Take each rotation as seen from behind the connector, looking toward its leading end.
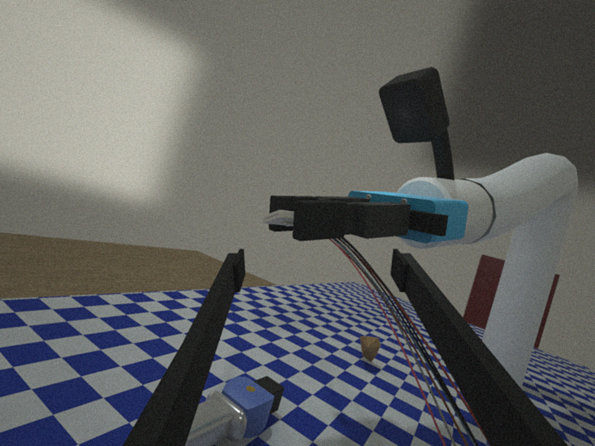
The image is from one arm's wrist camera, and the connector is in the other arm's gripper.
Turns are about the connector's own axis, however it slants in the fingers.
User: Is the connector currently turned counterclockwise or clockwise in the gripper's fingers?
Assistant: Clockwise
